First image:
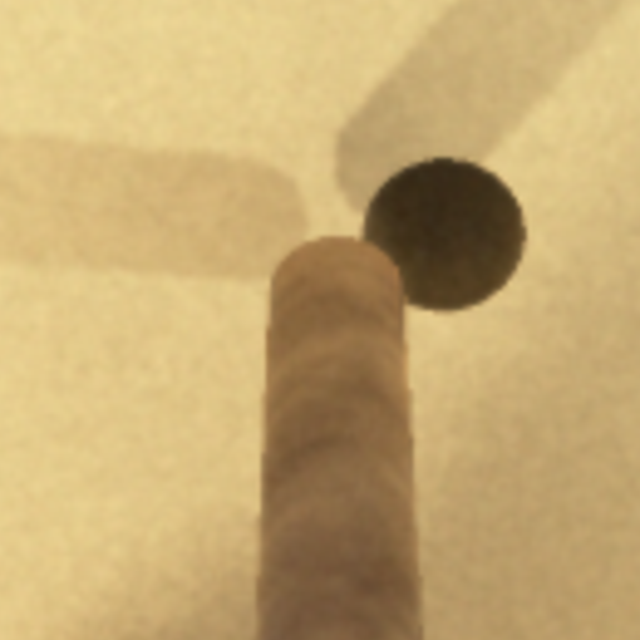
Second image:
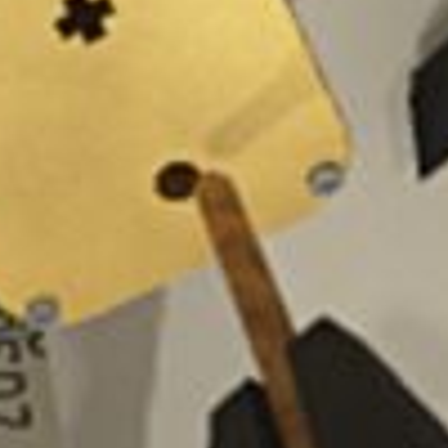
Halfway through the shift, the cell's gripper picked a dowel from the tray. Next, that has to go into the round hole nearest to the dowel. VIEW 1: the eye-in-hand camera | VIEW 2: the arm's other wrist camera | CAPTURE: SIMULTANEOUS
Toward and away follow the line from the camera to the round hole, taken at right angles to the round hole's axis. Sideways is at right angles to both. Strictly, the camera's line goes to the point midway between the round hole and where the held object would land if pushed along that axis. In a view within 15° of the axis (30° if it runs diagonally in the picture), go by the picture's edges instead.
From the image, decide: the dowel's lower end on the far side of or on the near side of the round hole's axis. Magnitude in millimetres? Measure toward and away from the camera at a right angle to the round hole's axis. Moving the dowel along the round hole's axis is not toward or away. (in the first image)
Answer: 0 mm
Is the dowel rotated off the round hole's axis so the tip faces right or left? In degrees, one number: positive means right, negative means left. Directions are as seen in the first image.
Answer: 0
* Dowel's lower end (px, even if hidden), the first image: [336, 269]
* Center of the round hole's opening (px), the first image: [443, 235]
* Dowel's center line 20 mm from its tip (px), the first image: [337, 471]
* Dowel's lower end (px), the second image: [209, 177]
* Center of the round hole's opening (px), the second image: [178, 181]
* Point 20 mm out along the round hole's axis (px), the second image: [207, 264]
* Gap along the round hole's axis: 5 mm
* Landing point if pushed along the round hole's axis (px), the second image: [202, 160]
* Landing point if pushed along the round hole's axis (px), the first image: [336, 229]
